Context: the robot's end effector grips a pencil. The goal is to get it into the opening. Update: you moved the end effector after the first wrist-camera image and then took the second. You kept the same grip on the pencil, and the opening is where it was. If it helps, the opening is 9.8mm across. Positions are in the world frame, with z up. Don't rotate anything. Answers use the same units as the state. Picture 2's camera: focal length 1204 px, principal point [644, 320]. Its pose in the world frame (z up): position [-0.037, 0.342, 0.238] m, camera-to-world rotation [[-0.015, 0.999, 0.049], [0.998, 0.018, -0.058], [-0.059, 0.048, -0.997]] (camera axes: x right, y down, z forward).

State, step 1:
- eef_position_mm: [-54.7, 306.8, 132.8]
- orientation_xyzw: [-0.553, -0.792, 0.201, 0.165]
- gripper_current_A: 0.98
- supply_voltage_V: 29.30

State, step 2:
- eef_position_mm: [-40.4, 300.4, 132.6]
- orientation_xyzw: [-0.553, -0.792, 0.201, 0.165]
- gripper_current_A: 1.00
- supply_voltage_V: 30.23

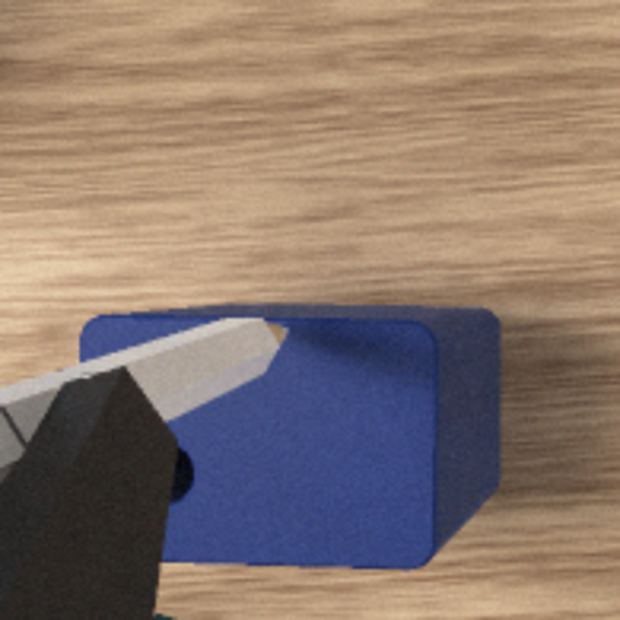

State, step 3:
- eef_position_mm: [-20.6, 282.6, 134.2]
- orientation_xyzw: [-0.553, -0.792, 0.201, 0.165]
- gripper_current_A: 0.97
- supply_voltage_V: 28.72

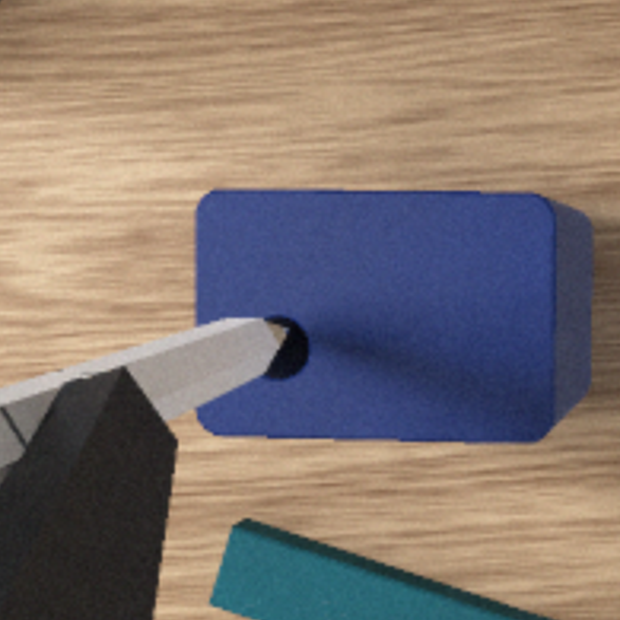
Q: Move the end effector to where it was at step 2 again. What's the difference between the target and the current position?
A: [-19.8, 17.8, -1.6]
